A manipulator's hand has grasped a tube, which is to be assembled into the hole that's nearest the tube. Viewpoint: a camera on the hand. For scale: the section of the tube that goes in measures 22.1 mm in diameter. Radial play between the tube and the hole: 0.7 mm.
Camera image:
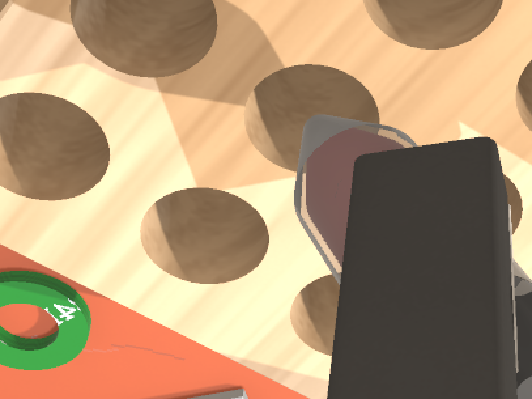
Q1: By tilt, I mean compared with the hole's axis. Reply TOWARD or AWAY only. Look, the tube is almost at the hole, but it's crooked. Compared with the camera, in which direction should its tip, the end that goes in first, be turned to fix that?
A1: TOWARD

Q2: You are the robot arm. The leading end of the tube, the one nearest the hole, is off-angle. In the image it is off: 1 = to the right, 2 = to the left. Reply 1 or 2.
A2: 2

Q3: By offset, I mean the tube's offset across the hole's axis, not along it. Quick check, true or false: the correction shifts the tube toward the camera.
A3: False

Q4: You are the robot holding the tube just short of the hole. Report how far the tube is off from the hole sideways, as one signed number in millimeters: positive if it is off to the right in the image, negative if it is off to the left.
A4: +1.2 mm
